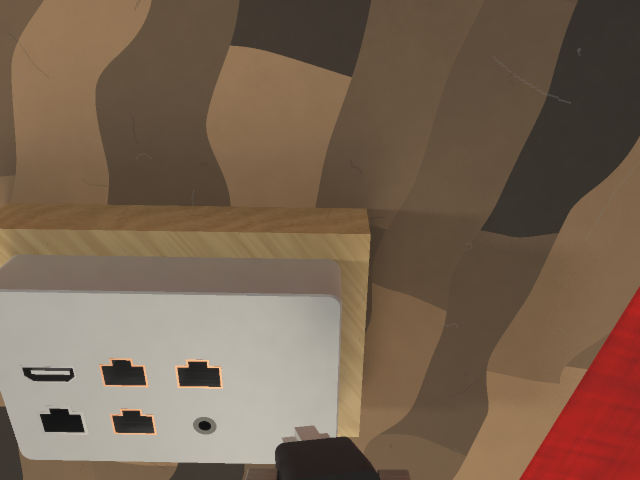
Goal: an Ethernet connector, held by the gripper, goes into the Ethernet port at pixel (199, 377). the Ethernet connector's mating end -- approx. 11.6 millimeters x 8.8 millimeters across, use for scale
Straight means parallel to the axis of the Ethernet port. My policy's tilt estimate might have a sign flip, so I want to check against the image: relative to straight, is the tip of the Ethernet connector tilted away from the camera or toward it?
The tip is tilted away from the camera.

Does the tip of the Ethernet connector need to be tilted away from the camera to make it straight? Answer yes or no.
no

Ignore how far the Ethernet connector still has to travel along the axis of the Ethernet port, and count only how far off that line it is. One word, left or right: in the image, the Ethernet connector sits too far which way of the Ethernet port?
right

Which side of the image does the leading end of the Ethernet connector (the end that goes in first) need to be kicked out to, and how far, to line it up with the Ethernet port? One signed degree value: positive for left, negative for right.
-4.5°
